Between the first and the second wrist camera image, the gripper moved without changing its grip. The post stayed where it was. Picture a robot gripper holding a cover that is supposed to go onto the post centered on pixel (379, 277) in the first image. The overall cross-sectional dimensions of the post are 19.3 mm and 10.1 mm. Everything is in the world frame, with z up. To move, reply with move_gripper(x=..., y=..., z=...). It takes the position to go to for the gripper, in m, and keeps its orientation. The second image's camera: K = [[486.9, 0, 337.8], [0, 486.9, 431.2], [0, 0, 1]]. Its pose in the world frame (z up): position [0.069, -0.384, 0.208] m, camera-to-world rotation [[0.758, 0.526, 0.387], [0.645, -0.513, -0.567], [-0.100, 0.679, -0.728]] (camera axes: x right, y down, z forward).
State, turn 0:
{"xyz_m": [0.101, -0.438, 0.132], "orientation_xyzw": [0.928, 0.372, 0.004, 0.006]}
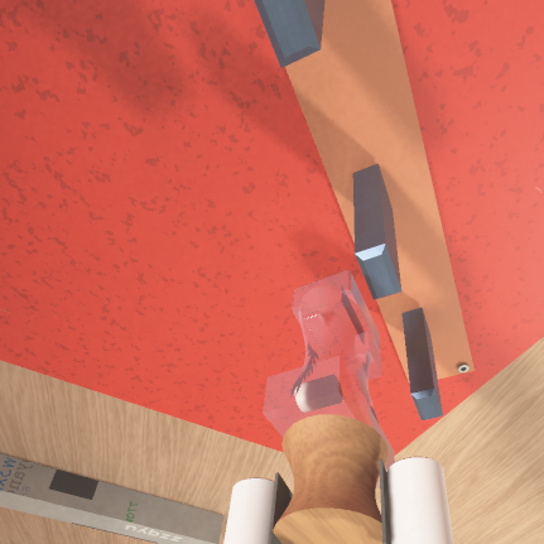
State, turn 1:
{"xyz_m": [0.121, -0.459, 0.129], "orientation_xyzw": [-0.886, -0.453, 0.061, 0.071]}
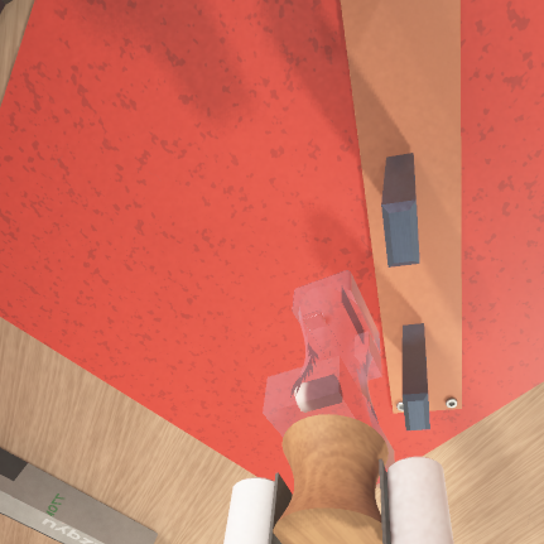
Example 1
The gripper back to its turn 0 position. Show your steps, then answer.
Now at [0.121, -0.459, 0.129]
Move by [-0.020, 0.021, 0.003]
x: 0.121 - 0.020 = 0.101
y: -0.459 + 0.021 = -0.438
z: 0.129 + 0.003 = 0.132
So: move_gripper(x=0.101, y=-0.438, z=0.132)
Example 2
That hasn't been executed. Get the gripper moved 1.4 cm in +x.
move_gripper(x=0.135, y=-0.459, z=0.129)
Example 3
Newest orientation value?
[-0.886, -0.453, 0.061, 0.071]
